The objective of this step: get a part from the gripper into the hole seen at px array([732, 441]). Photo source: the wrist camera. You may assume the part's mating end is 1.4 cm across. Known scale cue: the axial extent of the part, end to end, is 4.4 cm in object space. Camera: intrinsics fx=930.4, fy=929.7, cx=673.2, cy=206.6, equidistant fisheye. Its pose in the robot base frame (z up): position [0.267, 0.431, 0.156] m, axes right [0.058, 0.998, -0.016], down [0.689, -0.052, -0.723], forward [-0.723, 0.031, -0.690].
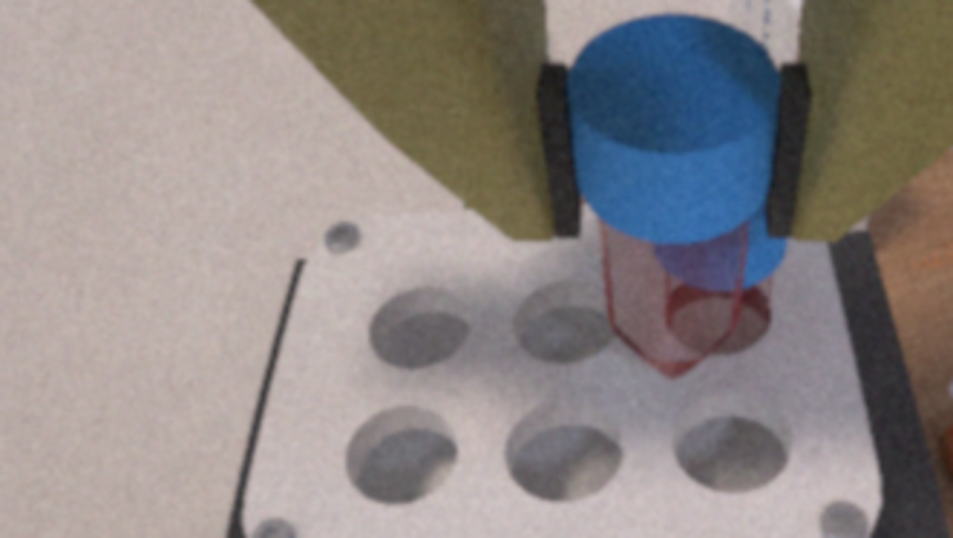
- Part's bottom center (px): [673, 366]
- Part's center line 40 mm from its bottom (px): [673, 111]
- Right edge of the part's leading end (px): [688, 366]
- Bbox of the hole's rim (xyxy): [672, 392, 792, 493]
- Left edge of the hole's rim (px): [672, 440]
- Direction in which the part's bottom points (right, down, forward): [0.00, 0.65, 0.76]
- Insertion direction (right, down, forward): [0.02, 0.72, 0.69]
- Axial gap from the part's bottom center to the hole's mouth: 10.4 mm
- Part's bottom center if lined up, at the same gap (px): [735, 392]
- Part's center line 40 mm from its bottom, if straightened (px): [665, 81]
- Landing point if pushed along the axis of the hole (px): [675, 416]

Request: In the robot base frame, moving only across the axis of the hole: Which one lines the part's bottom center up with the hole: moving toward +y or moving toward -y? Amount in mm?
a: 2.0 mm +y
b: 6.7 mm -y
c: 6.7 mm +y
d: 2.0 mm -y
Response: c

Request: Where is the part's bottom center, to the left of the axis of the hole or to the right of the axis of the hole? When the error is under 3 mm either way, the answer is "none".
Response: Left

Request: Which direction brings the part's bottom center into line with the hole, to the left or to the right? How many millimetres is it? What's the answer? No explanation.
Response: Right, 7.1 mm

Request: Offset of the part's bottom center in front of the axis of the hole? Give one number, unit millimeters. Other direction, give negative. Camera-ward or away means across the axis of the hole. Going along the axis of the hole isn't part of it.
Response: -3.6

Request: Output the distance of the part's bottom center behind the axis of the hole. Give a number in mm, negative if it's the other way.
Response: +3.6

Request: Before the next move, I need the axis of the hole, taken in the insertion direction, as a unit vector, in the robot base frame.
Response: [0.00, 0.00, -1.00]

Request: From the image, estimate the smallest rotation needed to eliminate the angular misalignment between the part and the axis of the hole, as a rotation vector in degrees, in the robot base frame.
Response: [1, -6, 0]

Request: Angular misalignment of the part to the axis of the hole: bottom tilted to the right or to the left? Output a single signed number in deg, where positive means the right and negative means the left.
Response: -1

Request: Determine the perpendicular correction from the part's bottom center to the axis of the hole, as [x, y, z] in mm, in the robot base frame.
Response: [4.2, 6.7, 0.0]

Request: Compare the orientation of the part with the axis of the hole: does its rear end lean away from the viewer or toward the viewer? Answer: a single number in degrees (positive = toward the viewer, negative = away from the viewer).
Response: +6

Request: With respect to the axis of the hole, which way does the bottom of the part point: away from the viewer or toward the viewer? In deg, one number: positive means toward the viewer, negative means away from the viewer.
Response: -6
